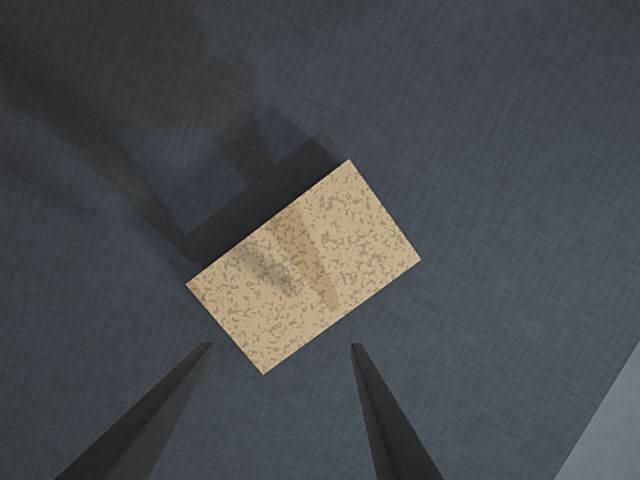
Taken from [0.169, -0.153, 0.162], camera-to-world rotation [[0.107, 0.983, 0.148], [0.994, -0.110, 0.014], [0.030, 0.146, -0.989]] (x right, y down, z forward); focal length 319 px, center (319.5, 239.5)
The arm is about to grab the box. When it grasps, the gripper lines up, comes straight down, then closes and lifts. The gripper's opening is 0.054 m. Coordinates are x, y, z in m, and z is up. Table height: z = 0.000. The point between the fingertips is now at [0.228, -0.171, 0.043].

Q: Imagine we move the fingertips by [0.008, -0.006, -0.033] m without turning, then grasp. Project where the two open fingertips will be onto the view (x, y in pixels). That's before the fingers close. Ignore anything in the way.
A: [224, 331] and [332, 332]

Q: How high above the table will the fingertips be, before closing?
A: 0.010 m

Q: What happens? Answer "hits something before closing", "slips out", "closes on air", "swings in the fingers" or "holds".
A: slips out

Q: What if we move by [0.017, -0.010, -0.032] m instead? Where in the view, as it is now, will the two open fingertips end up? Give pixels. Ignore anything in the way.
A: [217, 351] and [326, 351]

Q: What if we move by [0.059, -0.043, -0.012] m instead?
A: [146, 467] and [265, 466]

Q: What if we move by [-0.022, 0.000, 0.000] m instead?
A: [204, 294] and [345, 296]

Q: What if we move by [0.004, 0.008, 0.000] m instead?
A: [235, 354] and [371, 355]
